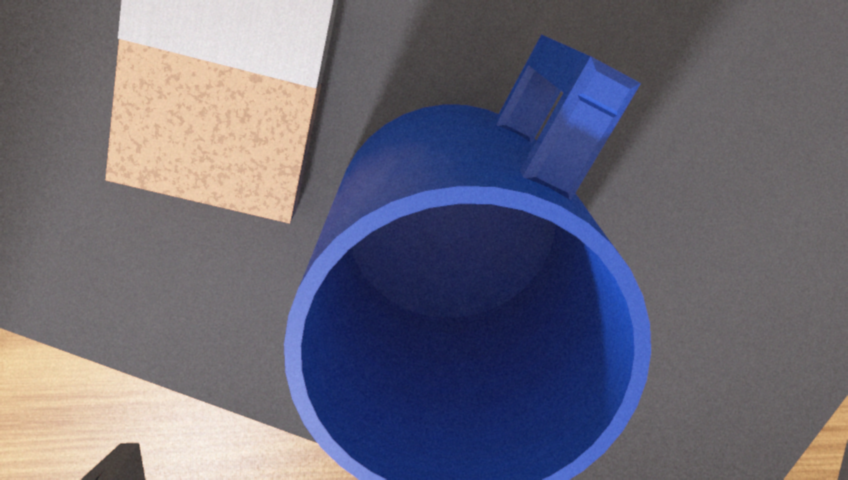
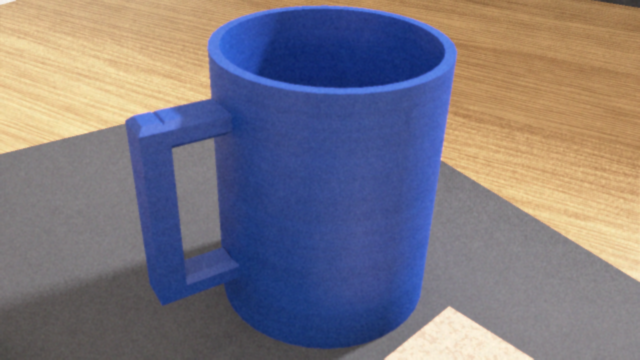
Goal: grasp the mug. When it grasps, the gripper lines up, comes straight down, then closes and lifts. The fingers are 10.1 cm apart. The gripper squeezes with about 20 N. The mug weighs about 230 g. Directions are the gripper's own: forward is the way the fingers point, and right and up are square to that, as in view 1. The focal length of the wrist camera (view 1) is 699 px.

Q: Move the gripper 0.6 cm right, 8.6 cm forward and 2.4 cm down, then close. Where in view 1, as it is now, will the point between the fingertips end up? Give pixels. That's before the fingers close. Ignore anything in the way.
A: (481, 332)

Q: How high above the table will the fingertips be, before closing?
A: 5.9 cm

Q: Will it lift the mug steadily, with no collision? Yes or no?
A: Yes

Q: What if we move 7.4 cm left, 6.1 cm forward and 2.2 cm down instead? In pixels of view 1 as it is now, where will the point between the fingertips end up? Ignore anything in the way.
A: (154, 373)
